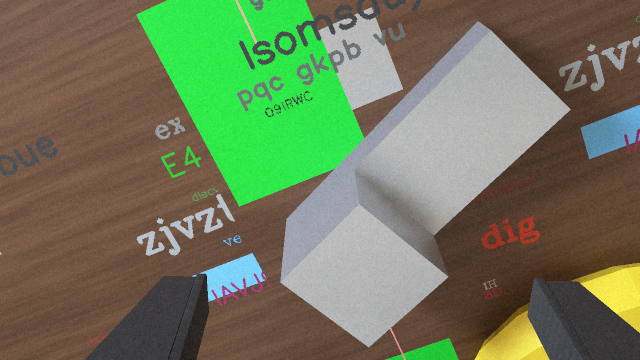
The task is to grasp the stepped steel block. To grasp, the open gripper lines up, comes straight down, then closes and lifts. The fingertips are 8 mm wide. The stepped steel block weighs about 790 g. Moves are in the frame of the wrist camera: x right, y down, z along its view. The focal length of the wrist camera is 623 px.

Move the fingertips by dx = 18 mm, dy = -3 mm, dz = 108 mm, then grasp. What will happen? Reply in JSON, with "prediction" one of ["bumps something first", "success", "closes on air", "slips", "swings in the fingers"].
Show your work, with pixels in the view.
Open fingertips: (316, 226) and (477, 228)
Their height above the table: 19 mm
Way in: a finger hits the stepped steel block at (311, 273).
Answer: {"prediction": "bumps something first"}

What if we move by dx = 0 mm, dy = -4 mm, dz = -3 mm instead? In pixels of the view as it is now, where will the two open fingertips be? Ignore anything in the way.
(205, 271) and (535, 275)

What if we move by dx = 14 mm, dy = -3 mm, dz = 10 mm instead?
(291, 269) and (586, 273)

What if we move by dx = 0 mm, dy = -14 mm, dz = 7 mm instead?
(214, 208) and (517, 212)

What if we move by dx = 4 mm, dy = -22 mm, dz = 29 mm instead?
(248, 169) and (501, 173)

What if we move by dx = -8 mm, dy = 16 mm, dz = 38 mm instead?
(204, 332) and (443, 335)
